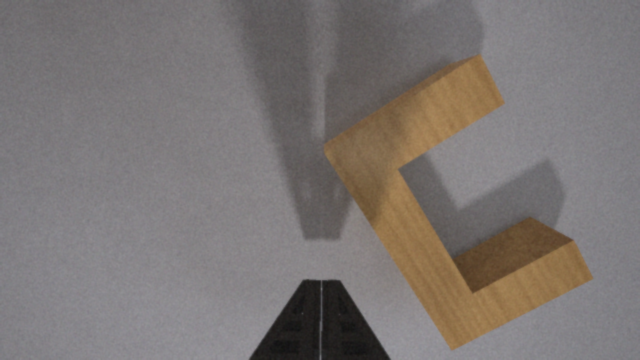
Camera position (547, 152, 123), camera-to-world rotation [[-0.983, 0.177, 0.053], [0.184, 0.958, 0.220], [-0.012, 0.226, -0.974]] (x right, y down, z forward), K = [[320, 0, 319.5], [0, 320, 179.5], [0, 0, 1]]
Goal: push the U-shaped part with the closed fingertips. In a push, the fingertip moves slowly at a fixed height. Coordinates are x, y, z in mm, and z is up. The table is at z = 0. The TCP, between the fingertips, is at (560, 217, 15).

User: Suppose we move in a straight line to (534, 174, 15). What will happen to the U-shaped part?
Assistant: It slides, and turns clockwise by about 20° (seen from above).
